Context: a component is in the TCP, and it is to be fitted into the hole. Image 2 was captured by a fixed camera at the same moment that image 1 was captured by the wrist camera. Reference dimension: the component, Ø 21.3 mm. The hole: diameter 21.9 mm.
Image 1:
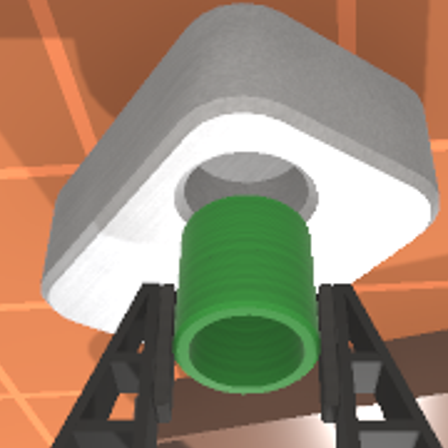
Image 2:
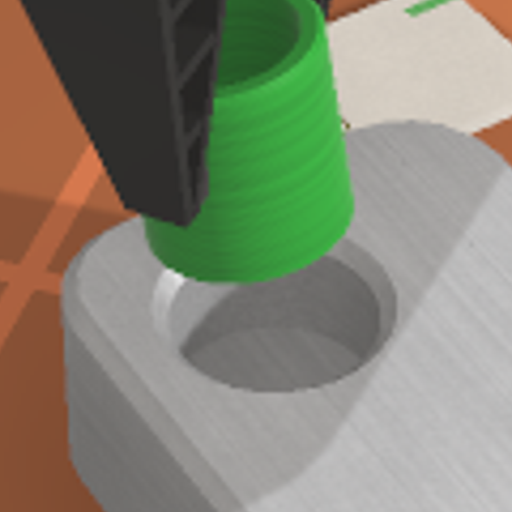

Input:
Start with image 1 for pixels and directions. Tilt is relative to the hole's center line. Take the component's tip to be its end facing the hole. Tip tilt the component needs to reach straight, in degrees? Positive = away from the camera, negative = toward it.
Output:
-9°
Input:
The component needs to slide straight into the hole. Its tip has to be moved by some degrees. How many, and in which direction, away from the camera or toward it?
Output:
9 degrees, toward the camera.
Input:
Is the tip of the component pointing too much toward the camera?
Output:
No
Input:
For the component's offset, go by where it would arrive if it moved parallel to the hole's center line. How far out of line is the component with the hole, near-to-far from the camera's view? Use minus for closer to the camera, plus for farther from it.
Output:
-2.8 mm
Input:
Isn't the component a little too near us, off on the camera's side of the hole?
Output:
Yes
